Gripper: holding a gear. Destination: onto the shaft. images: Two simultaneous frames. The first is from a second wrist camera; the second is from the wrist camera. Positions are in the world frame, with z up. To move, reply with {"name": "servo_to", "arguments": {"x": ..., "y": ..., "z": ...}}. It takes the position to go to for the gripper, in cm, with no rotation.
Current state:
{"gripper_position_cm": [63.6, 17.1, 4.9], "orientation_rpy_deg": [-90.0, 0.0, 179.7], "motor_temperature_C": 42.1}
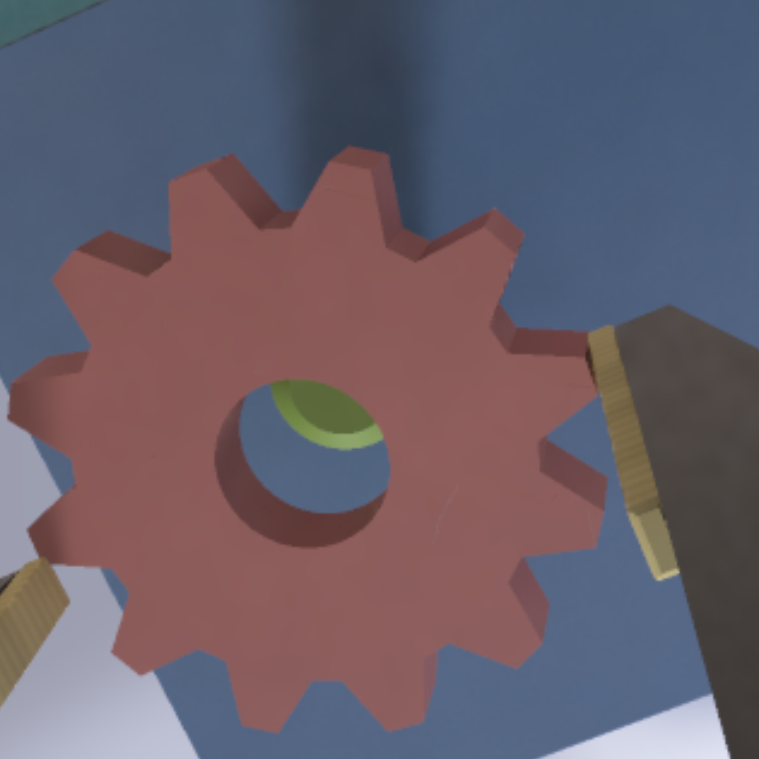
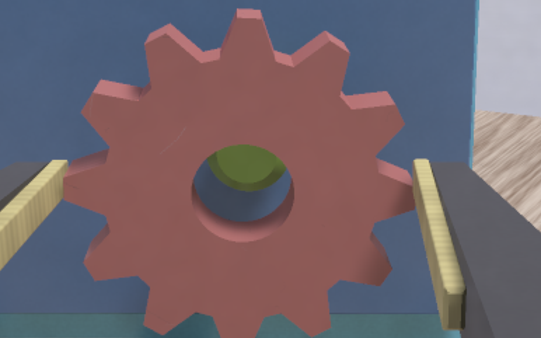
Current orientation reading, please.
[-90.0, 0.0, 179.7]
